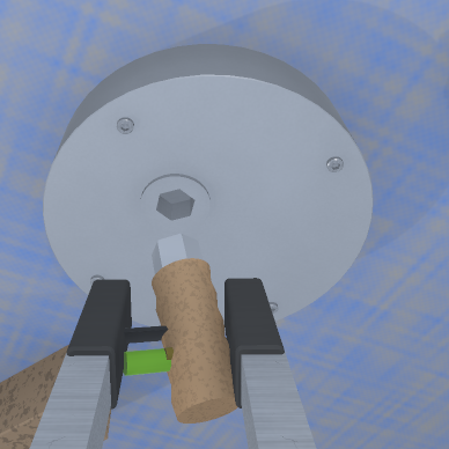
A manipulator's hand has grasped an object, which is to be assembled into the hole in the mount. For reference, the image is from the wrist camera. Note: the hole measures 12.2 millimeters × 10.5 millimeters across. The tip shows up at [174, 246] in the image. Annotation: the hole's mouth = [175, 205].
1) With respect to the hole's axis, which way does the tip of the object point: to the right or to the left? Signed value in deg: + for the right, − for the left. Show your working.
Tip at [174, 246]
30 mm back along its center line: [202, 376]
If it were straight, that would be at [172, 357]
The difference has a component of 31.0 px to the right
At about 5.19 px/mm, that's 31.0 / 5.19 = 6.0 mm
Its back end leans asin(6.0 / 30) = 12° that way, so its tip points to the left
Answer: -12
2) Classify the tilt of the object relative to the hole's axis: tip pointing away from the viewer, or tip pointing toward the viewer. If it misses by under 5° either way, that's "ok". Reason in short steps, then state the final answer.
If it were straight, the object would be seen about 43° from end-on
It's seen about 60° from end-on
Its back end leans 60 - 43 = 17° away from the viewer, so its tip points toward the viewer
Answer: toward
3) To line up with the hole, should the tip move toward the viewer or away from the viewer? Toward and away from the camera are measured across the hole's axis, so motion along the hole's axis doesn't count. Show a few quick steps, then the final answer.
Tip at [174, 246], hole at [175, 205]
Gap along the axis ≈ 27.7 mm
Pushed straight in, it lands at [175, 179]
Its miss has a component of 25.9 px toward the viewer
Scale that way ≈ 2.77 px/mm
Offset = 25.9 / 2.77 = 9.4 mm
Answer: away
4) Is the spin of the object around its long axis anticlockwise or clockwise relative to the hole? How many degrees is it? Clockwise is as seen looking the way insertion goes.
clockwise, 3°
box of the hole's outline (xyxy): [156, 189, 194, 220]
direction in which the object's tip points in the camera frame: [-0.19, -0.72, 0.66]
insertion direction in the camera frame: [0.01, -0.51, 0.86]
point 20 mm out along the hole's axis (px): [174, 252]
